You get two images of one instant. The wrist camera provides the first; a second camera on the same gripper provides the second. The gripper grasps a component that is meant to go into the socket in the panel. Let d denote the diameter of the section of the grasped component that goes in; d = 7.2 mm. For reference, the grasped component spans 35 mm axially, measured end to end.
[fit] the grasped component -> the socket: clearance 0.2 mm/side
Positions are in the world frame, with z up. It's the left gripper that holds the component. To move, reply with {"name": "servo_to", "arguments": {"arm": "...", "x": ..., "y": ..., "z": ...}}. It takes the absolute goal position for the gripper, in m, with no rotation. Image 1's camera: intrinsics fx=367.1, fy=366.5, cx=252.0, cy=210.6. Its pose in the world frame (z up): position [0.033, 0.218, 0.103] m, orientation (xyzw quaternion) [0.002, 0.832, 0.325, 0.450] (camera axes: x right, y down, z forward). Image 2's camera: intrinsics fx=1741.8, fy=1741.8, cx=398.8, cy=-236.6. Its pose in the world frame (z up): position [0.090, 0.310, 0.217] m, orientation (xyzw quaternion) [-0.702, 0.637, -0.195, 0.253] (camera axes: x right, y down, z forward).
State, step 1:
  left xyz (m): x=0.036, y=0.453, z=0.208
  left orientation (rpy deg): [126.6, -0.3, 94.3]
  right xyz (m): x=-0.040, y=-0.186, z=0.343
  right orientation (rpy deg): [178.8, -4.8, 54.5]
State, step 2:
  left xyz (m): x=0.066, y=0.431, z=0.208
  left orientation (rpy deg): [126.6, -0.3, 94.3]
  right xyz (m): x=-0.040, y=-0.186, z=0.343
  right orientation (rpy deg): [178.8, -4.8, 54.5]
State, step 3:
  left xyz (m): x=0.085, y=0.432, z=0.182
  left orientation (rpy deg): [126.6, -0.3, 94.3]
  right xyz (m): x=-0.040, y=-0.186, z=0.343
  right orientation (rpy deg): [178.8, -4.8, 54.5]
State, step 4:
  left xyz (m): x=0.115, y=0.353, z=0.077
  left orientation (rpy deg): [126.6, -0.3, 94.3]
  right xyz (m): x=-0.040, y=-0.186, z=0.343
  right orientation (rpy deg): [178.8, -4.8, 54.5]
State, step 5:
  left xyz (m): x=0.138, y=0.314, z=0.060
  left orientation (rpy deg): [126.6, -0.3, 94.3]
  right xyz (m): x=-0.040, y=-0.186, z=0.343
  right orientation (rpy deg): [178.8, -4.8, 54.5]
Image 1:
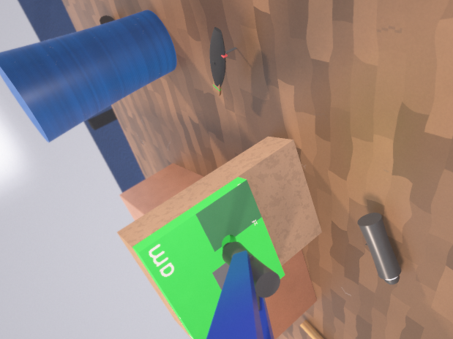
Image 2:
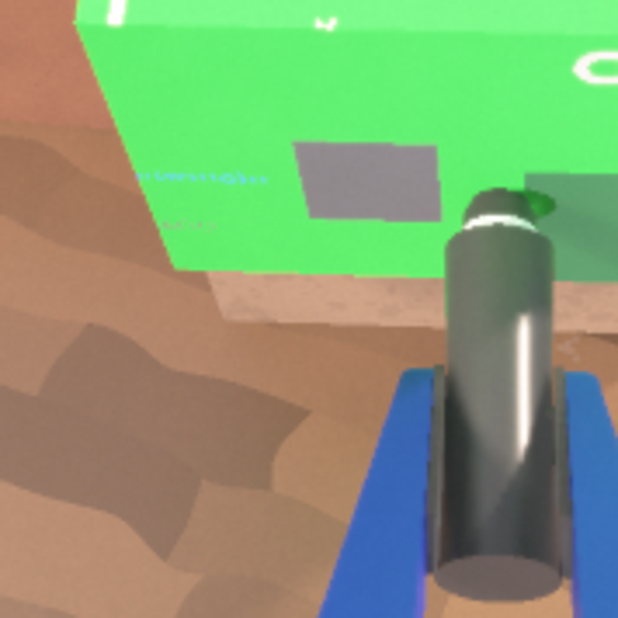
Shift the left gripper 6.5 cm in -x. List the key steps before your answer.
Now at x=0.138, y=0.314, z=0.060
Move by x=-0.065, y=0.000, z=0.000
x: 0.138 - 0.065 = 0.073
y: 0.314 + 0.000 = 0.314
z: 0.060 + 0.000 = 0.060
Final answer: {"name": "servo_to", "arguments": {"arm": "left", "x": 0.073, "y": 0.314, "z": 0.060}}
